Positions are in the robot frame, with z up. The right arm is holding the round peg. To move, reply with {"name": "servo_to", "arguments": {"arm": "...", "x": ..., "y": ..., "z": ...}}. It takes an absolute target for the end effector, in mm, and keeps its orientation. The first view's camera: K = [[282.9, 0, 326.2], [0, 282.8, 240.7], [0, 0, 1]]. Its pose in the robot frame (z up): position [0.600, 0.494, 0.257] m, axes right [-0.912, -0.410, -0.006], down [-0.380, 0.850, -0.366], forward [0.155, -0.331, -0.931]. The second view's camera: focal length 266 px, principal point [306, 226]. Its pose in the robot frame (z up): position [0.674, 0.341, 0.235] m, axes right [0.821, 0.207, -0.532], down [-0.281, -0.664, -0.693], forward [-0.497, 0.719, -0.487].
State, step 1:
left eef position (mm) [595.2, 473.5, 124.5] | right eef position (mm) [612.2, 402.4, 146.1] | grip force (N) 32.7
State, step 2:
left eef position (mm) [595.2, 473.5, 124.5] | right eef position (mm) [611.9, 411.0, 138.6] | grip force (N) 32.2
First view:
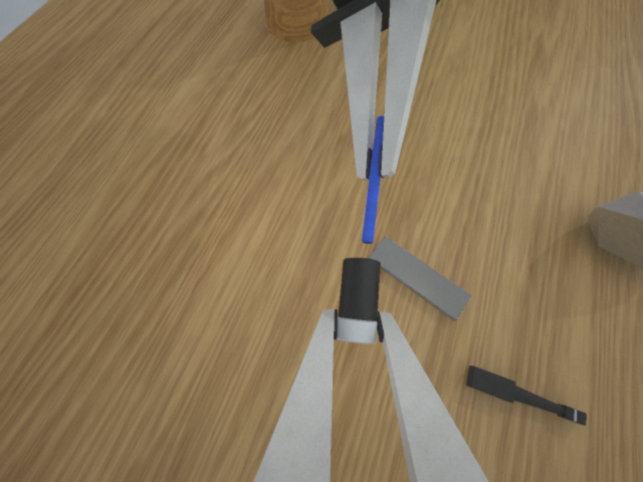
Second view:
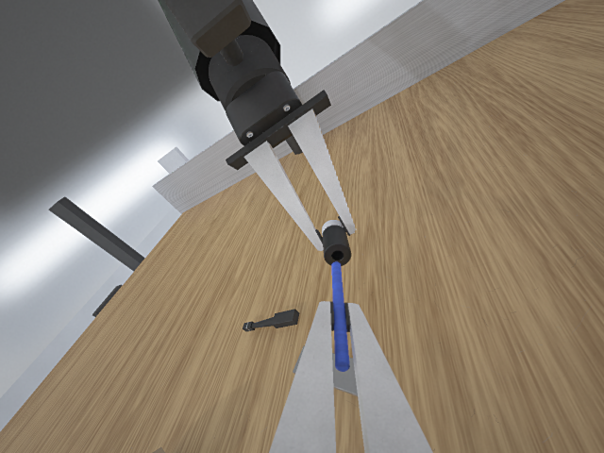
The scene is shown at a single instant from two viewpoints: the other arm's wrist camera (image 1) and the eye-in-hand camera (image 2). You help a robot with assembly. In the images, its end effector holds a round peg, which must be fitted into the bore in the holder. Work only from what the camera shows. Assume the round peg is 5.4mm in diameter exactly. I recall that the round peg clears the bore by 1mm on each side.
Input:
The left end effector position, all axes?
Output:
[595.2, 473.5, 124.5]
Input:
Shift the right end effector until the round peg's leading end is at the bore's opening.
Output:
{"name": "servo_to", "arguments": {"arm": "right", "x": 611.0, "y": 419.9, "z": 137.3}}
